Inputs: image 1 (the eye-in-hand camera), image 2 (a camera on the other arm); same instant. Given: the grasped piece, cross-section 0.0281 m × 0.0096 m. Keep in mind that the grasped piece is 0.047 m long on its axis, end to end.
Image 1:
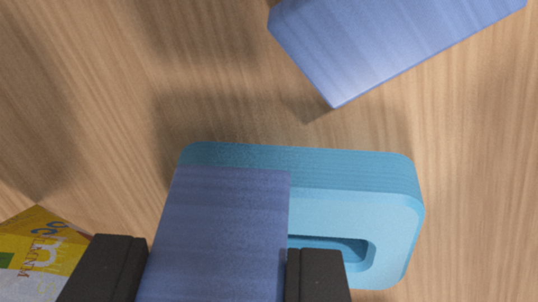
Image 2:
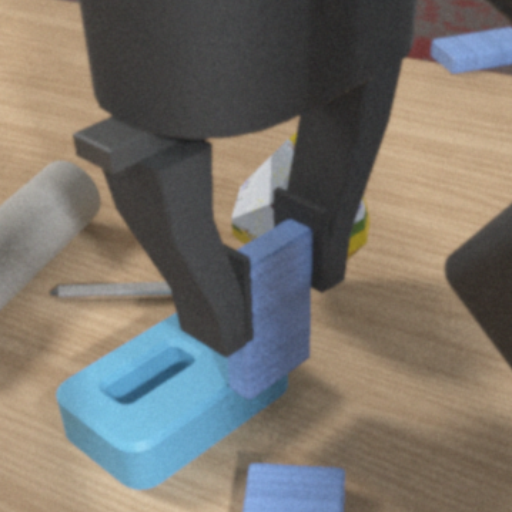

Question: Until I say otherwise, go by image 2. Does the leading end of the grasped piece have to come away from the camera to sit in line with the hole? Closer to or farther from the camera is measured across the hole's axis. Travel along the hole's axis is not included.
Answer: Yes

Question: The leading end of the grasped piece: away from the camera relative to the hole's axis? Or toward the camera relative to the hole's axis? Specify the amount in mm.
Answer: Toward, 9.1 mm

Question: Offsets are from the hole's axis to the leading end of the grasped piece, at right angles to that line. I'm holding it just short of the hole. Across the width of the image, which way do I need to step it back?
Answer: To the left.

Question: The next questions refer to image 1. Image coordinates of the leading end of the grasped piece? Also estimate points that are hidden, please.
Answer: [233, 178]

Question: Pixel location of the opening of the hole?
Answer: [314, 253]

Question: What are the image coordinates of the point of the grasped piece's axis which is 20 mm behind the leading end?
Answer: [222, 243]

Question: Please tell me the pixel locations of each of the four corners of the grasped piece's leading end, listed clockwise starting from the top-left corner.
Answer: [179, 163], [287, 170], [286, 193], [182, 186]

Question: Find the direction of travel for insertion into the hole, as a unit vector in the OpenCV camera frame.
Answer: [0.07, -0.66, 0.75]

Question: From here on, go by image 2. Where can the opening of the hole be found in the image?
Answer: [150, 370]

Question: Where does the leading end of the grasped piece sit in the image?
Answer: [270, 372]

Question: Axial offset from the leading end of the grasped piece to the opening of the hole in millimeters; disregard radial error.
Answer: 2.5 mm

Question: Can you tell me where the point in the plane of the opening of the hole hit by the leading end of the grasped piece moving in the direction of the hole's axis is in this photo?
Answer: [270, 378]

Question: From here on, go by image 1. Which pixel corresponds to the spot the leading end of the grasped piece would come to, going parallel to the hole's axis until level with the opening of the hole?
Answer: [235, 172]

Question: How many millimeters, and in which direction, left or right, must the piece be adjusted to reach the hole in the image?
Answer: 23.1 mm, right
